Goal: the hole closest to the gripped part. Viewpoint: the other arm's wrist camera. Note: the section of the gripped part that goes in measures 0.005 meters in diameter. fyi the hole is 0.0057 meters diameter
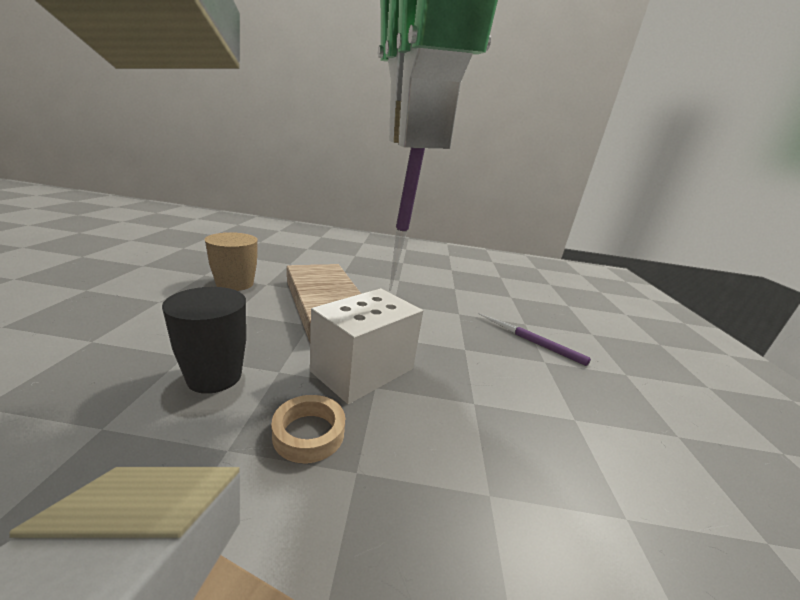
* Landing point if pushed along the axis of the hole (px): (387, 306)
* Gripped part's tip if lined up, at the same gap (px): (393, 291)
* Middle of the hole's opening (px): (391, 306)
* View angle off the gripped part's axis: 71°
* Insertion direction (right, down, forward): [-0.12, 0.90, 0.42]

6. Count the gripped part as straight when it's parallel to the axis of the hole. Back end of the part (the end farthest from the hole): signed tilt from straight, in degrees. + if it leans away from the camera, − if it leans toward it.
4°
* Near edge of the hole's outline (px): (390, 309)

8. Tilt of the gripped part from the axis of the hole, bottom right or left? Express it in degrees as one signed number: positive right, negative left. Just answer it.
-4
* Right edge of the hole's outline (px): (396, 307)
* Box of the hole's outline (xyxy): [385, 304, 396, 309]
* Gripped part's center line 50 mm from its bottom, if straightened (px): (403, 186)
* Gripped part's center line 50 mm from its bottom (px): (410, 186)
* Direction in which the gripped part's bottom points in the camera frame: [-0.18, 0.92, 0.35]
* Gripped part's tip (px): (389, 290)
